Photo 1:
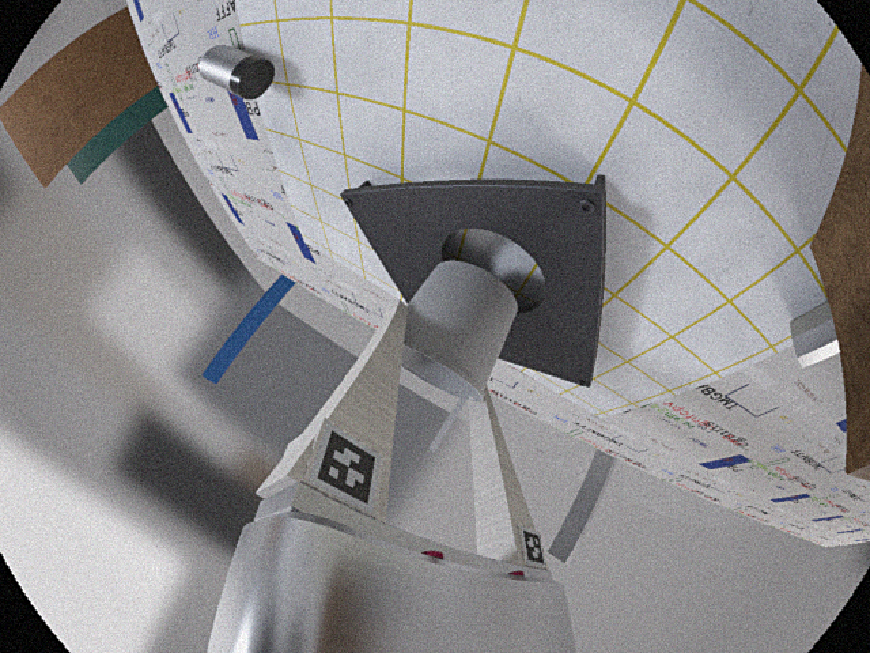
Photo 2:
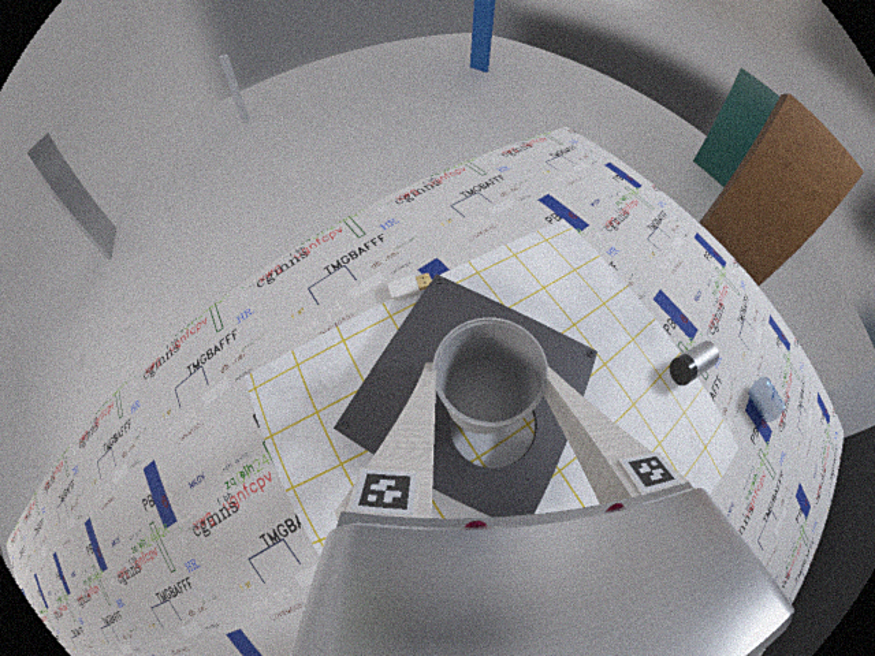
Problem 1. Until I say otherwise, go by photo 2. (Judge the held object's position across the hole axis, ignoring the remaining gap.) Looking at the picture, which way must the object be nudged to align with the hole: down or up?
Down
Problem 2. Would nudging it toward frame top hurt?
Yes
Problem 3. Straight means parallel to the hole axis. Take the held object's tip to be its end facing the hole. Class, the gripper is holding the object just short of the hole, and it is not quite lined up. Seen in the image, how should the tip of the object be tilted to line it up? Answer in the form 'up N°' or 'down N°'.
up 2°
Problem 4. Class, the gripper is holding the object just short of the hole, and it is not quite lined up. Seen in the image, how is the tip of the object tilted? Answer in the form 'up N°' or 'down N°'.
down 2°
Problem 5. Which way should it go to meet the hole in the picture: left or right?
Right
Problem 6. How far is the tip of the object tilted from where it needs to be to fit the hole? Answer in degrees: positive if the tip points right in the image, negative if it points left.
+4°
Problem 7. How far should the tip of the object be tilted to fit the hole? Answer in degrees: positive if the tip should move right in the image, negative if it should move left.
-4°
